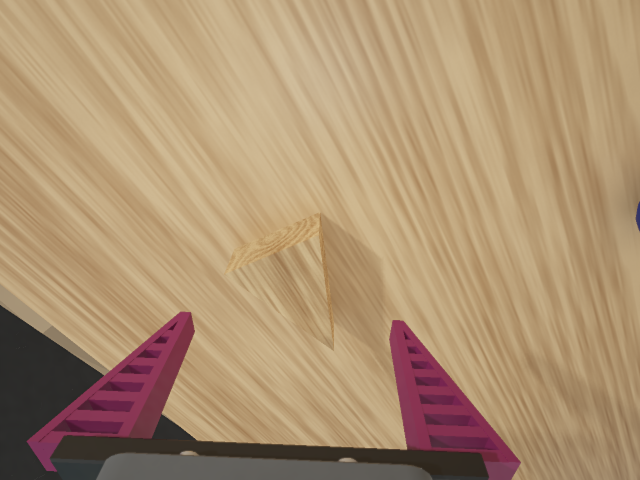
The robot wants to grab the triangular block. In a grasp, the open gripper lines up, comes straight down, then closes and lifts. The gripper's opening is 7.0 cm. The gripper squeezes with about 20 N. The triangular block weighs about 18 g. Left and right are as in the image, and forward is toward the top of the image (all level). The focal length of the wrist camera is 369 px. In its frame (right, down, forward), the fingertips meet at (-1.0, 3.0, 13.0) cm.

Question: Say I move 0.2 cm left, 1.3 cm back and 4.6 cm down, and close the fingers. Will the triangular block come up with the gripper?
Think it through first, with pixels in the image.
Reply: Open fingertips: (224, 274) and (370, 279)
Their height above the table: 0.8 cm
Way in: clear.
The fingers overlap it by 1.2 cm from their tips.
Width at the pads: 3.4 cm
Once gripped, the pads press on it about 20° from head-on.
Weight: about 18 g
Center of mass: (295, 277), 0.4 cm horizontally from the middle of where it's gripped
The pads can hold that.
Answer: Yes.

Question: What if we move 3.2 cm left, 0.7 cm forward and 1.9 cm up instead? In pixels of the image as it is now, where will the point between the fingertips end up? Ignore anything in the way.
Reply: (178, 352)

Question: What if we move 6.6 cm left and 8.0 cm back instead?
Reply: (159, 448)

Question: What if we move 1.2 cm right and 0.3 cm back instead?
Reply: (326, 332)

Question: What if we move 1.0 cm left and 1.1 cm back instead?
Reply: (264, 346)

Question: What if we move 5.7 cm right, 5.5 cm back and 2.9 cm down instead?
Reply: (416, 367)

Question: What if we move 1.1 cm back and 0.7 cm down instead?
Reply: (294, 332)

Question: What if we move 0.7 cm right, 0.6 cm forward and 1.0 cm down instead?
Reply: (313, 293)
